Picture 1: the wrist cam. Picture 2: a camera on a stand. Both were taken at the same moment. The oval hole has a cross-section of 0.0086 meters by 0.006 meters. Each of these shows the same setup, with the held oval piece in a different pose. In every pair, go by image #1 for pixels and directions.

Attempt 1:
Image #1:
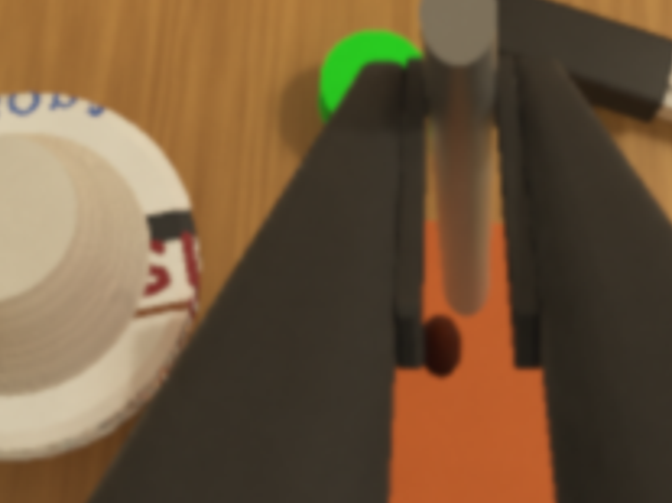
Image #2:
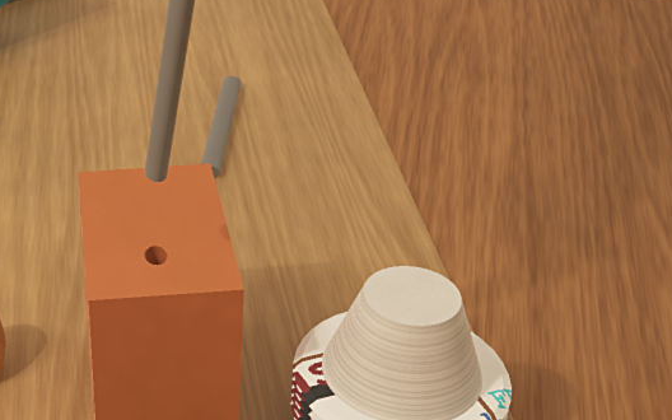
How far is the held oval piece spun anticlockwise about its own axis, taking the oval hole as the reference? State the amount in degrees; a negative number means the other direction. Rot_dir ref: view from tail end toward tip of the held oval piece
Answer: 0
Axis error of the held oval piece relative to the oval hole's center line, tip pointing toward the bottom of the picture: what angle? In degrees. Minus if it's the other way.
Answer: 2
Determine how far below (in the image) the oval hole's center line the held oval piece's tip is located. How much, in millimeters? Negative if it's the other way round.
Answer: -2.5
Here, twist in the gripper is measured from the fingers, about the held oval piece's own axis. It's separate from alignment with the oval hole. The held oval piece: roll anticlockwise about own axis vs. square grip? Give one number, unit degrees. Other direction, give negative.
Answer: 0
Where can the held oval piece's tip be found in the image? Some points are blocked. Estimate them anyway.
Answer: [465, 281]
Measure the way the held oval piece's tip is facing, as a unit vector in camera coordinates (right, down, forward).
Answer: [0.09, 0.49, 0.86]

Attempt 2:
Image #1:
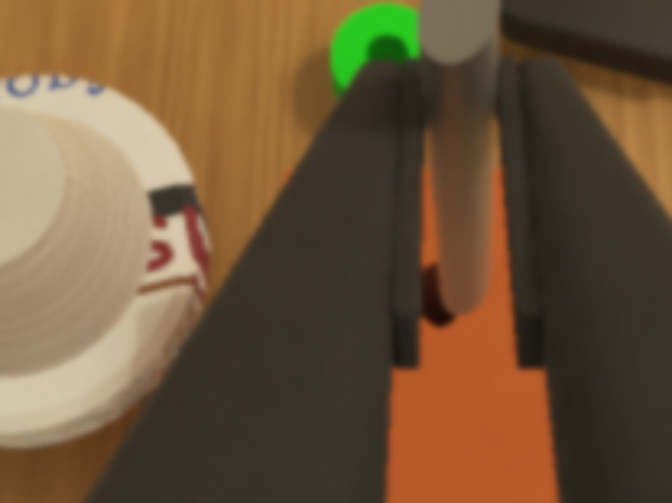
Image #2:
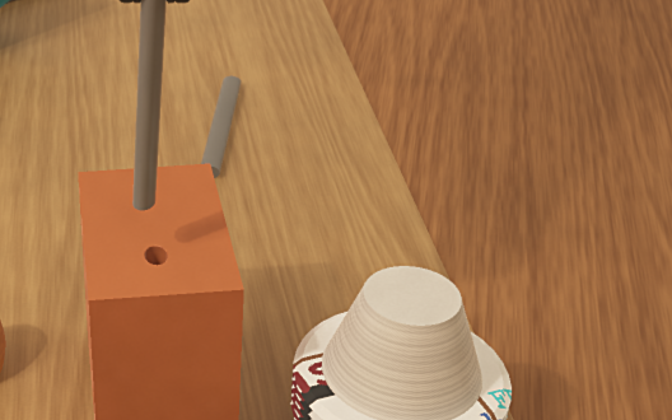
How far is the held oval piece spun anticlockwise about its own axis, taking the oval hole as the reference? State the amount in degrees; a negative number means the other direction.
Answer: -22
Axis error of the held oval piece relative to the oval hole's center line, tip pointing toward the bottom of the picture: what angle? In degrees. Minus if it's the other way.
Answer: -1
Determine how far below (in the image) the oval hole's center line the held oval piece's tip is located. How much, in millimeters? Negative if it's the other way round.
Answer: 2.6
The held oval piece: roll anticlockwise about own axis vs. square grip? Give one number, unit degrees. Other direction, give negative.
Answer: -20
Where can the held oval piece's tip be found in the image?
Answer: [465, 281]
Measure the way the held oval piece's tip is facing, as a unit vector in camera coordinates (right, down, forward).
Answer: [0.09, 0.49, 0.86]

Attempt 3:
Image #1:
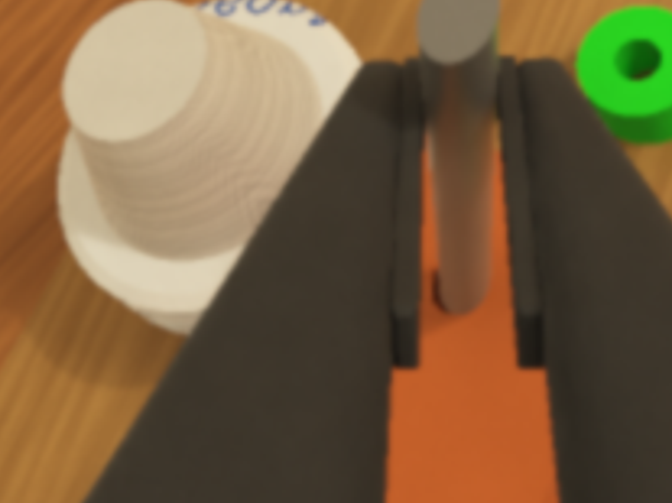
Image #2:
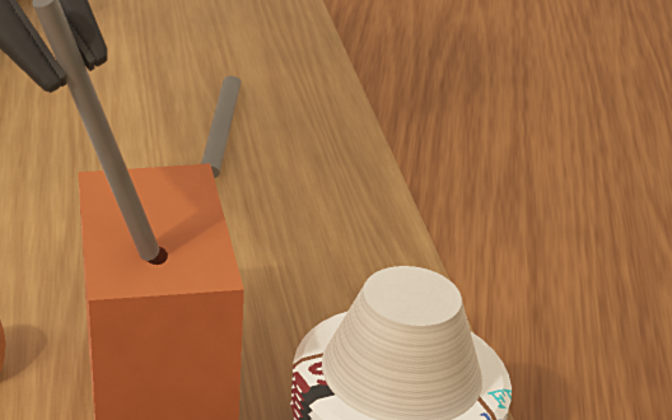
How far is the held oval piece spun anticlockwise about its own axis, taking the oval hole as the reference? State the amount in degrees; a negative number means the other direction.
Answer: 0
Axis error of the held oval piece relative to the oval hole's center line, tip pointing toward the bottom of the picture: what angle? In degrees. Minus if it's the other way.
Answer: -7
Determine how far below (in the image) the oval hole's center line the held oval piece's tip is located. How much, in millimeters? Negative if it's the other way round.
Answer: 1.1
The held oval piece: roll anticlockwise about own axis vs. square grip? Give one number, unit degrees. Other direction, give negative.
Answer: -22
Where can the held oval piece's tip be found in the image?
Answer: [465, 281]
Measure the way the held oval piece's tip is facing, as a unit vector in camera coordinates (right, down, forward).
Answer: [0.09, 0.49, 0.86]

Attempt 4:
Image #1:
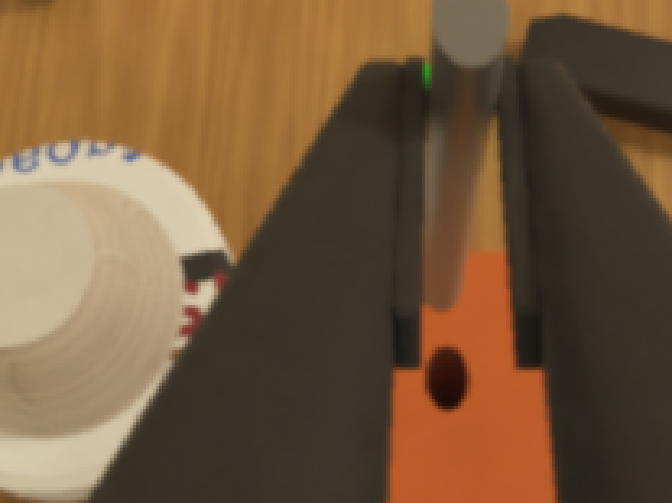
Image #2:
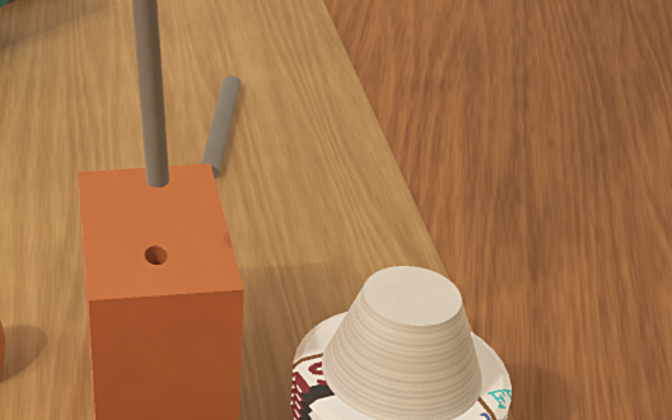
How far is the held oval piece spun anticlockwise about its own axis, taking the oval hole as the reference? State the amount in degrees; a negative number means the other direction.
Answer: 0
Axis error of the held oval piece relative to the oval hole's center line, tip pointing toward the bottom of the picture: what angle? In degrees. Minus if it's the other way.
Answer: 0
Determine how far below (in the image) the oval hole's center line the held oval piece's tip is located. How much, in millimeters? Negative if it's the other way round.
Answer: -6.5
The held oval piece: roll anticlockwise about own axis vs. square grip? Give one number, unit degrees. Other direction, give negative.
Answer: 0
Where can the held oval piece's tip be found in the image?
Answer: [440, 277]
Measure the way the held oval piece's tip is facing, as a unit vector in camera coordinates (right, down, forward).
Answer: [0.04, 0.49, 0.87]
